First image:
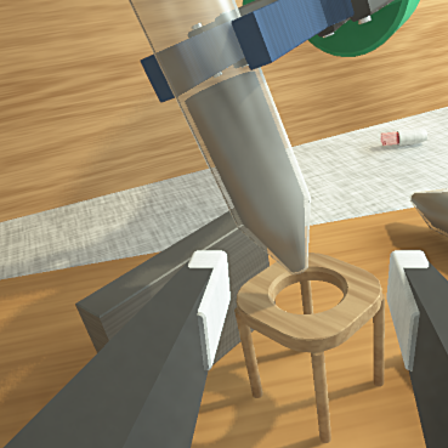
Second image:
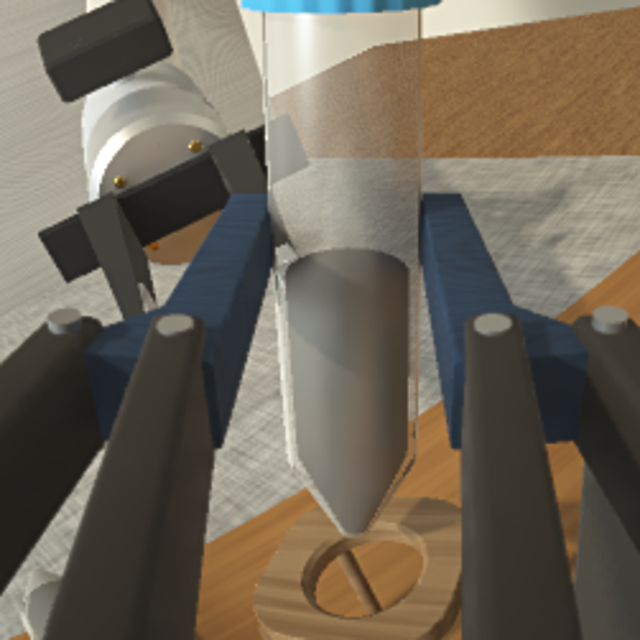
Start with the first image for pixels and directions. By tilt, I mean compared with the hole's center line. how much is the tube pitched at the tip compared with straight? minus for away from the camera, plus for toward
+6°
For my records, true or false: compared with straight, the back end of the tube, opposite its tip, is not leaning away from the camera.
False
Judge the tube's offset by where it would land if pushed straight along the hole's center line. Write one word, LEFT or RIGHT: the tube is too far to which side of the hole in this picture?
LEFT
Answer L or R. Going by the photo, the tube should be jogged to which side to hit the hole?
R
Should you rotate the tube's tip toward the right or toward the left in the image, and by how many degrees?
Toward the left, 15°
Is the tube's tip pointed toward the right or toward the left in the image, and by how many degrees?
Toward the right, 15°
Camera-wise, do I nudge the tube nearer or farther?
farther
